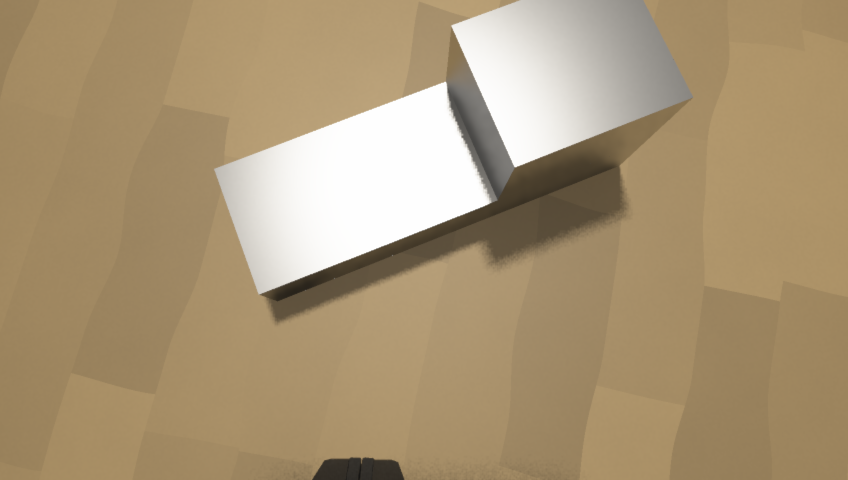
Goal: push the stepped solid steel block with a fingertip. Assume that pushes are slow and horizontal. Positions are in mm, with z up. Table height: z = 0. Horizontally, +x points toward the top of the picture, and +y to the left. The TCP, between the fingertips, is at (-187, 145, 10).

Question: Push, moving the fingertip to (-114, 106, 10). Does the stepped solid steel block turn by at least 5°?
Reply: Yes

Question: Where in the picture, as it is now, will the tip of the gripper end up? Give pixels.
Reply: (555, 111)

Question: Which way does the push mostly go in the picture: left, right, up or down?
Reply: up
